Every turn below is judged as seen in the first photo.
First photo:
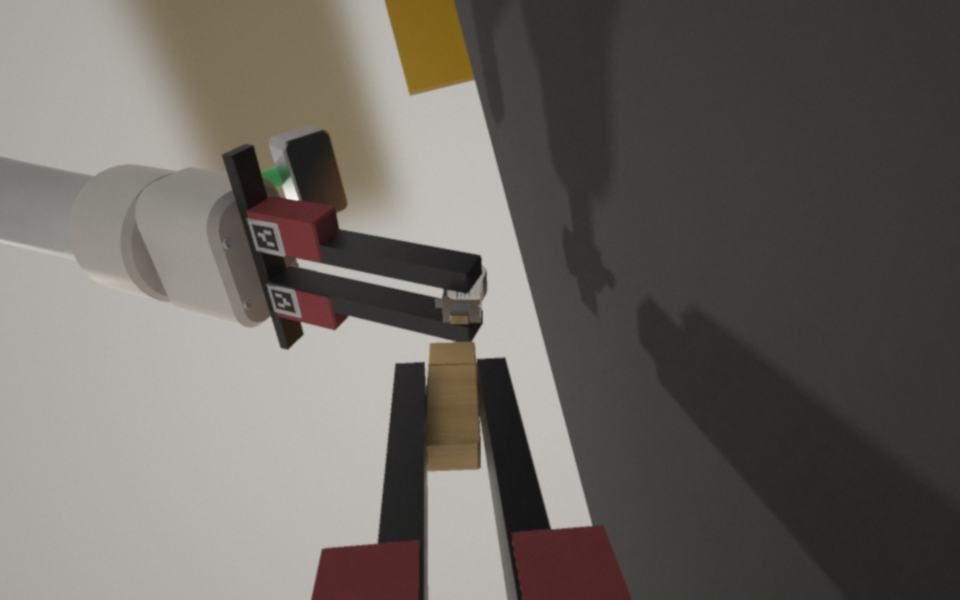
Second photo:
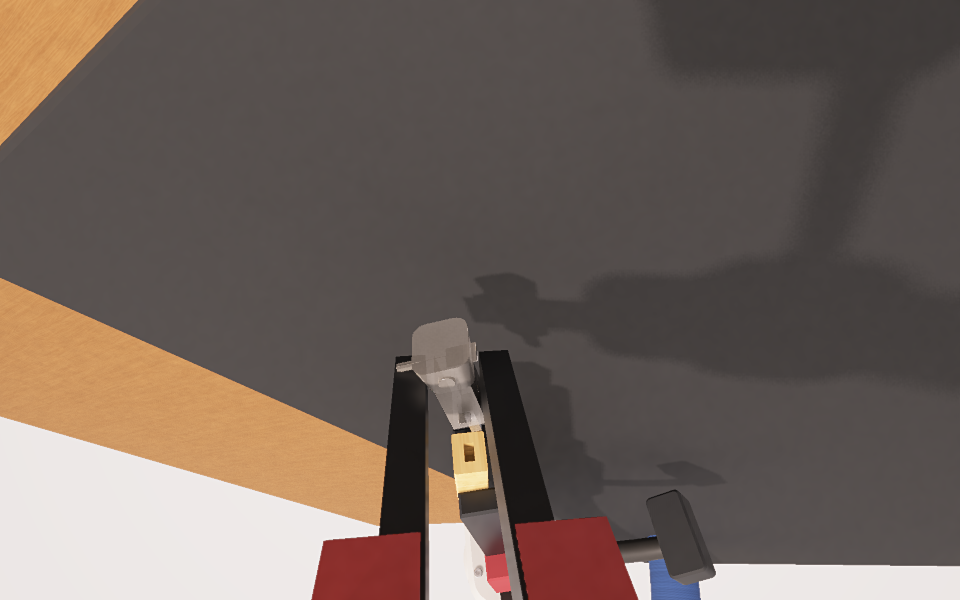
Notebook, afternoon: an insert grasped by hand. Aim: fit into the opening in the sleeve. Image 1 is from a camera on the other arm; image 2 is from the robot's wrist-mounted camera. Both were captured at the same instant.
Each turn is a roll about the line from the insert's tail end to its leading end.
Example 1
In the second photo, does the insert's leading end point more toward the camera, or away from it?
Away

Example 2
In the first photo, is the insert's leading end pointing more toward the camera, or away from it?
Toward
